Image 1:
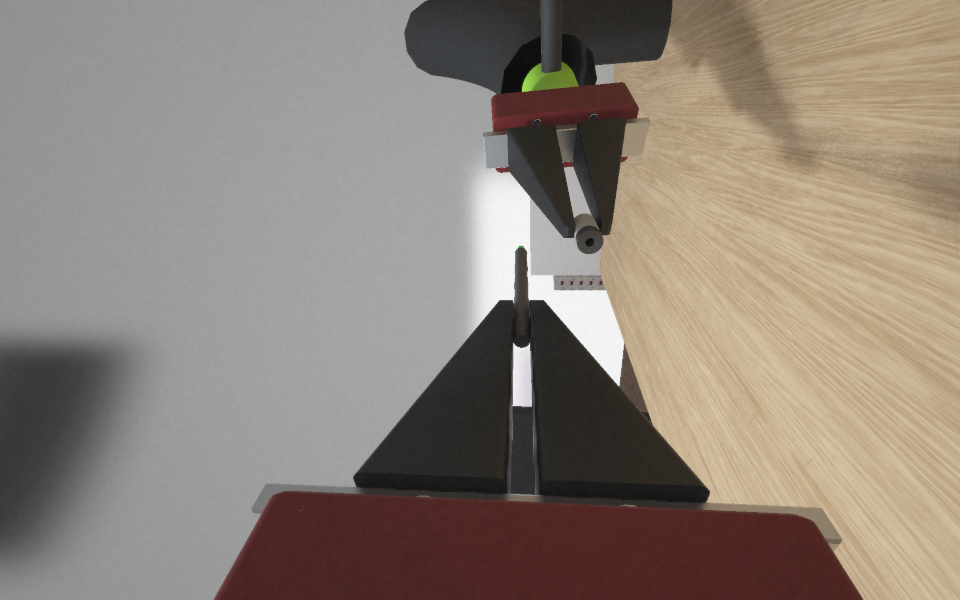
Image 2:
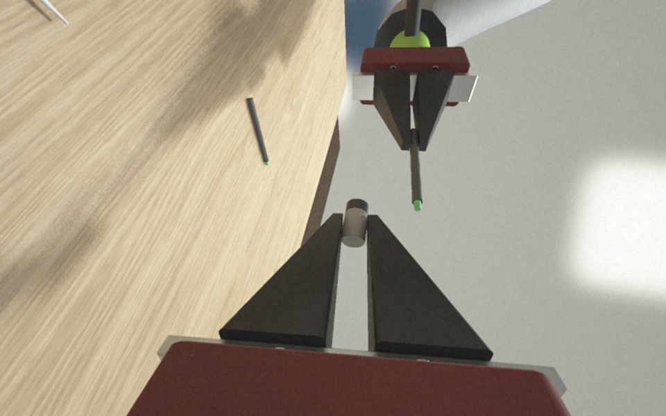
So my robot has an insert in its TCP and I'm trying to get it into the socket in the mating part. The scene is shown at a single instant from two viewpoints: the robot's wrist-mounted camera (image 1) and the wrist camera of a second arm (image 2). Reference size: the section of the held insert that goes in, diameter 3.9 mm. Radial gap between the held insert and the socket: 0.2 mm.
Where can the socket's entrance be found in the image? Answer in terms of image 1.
x=590, y=242
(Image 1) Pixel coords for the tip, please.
x=520, y=248
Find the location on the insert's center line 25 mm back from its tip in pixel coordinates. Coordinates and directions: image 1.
x=521, y=272
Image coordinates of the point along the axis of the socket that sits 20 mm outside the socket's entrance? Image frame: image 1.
x=597, y=260
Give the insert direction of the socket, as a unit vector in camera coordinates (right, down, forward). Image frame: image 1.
[0.09, -0.53, 0.84]
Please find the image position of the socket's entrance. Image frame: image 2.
x=357, y=205
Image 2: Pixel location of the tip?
x=417, y=209
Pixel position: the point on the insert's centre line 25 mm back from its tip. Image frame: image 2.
x=415, y=177
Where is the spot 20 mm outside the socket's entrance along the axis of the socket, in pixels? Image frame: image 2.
x=360, y=180
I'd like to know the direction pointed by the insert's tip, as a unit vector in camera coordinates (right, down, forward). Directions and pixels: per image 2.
[-0.15, 0.77, -0.62]
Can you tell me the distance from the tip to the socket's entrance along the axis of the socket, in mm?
2.1 mm
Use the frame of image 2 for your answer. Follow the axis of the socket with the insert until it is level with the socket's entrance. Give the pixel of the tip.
x=417, y=212
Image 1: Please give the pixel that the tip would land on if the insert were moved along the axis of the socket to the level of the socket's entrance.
x=520, y=246
